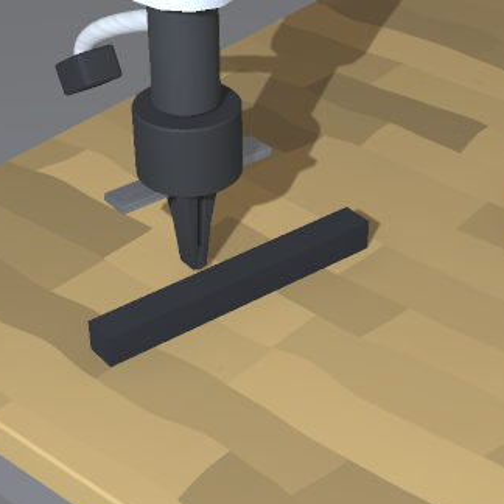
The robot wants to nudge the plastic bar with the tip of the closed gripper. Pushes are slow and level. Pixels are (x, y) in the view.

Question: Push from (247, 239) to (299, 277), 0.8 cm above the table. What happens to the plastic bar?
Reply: It slides, and turns clockwise by about 20° (seen from above).
